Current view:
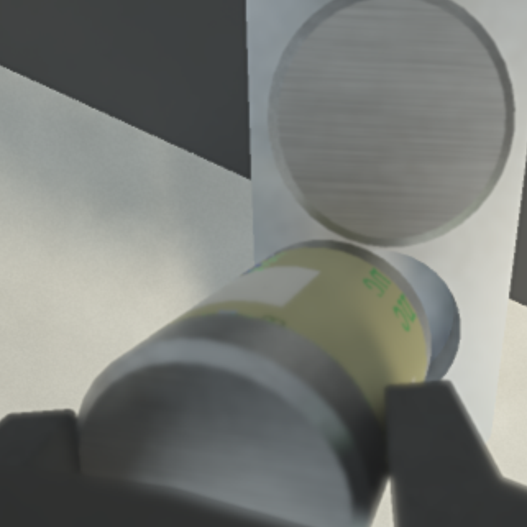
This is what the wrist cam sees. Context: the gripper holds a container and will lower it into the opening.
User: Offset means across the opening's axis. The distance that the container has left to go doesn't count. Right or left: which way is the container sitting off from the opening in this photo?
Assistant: left

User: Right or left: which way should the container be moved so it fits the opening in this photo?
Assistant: right

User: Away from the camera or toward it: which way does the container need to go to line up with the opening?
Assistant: away

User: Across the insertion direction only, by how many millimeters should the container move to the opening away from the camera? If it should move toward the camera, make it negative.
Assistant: +9.4 mm

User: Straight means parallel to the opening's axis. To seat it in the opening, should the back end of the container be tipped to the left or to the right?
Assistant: right

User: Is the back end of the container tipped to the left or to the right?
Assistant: left

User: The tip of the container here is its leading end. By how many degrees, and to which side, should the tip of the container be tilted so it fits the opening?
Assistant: 13° to the left

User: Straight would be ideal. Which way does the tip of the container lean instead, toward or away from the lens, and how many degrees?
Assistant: Toward the lens, 2°

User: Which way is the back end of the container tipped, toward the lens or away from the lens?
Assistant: Away from the lens

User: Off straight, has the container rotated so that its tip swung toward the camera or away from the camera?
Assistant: Toward the camera
